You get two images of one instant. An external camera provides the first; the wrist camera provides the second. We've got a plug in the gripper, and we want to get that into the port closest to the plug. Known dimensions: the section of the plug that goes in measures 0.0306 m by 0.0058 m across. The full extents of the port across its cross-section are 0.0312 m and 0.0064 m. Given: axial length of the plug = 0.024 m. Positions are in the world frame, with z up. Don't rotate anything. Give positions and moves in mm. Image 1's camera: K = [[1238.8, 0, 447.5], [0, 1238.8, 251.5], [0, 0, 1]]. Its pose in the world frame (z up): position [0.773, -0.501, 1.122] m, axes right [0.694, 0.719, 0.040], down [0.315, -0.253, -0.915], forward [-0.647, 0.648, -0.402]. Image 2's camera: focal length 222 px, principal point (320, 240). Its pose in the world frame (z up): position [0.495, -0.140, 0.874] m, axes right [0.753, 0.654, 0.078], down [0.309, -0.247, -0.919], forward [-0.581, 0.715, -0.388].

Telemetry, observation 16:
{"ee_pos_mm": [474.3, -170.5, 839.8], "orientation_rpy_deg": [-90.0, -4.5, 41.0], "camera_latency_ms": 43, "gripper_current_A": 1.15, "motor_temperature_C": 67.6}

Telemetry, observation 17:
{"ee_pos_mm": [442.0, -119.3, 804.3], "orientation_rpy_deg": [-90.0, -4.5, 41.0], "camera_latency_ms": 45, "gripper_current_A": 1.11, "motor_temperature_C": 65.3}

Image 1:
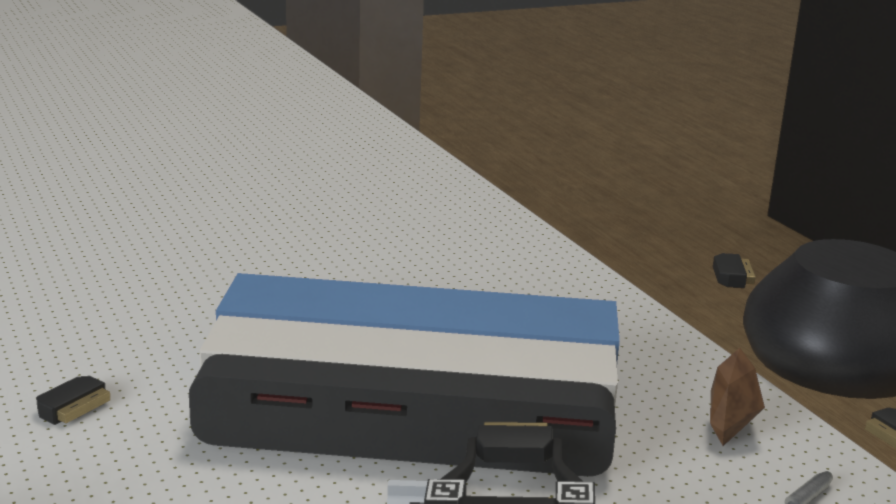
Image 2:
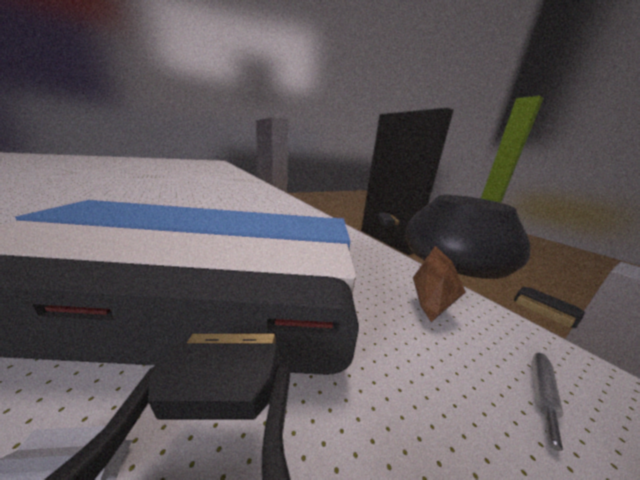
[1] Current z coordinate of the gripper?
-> 804.3 mm
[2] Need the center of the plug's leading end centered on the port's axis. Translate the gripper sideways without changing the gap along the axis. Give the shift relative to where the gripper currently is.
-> [19.1, 16.6, -2.1]
